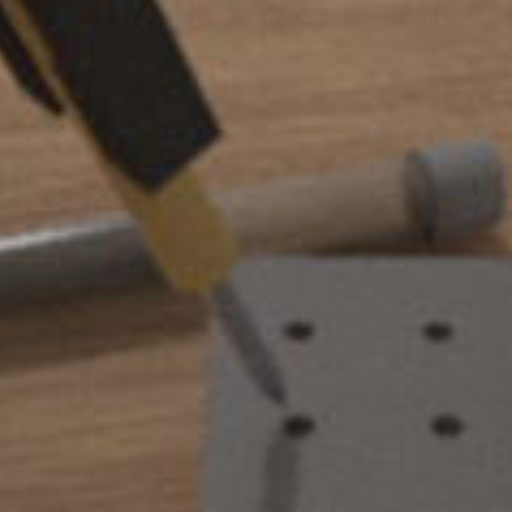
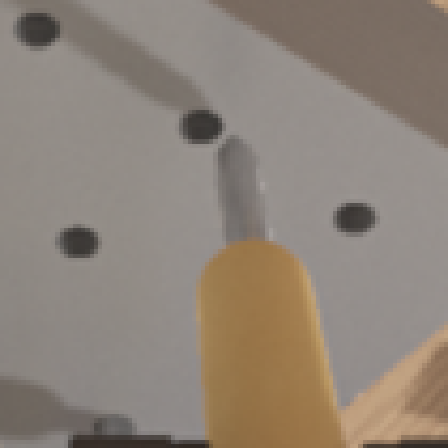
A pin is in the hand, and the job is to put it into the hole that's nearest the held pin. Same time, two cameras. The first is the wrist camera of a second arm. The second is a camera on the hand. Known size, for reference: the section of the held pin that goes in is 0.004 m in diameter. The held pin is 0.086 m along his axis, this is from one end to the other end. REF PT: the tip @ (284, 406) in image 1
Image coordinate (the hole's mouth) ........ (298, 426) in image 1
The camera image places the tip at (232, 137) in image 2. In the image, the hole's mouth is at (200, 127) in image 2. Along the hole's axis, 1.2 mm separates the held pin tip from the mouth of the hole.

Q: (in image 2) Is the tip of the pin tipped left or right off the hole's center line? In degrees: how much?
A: 1° left
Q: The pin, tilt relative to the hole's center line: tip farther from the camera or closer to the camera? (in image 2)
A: Farther
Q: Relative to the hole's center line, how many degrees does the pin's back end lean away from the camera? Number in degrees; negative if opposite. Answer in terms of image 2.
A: -24
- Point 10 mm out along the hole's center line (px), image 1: (301, 366)
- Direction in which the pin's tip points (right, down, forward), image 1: [0.22, 0.66, 0.72]
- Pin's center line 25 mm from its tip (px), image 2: (248, 254)
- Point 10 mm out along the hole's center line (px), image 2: (203, 209)
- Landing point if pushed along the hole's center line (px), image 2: (231, 127)
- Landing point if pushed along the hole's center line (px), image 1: (284, 414)
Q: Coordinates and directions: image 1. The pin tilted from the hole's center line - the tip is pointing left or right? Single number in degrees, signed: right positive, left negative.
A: 19
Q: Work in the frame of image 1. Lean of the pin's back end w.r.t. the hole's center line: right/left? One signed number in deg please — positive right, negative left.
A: -19
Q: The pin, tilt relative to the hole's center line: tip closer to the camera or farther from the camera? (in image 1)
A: Farther
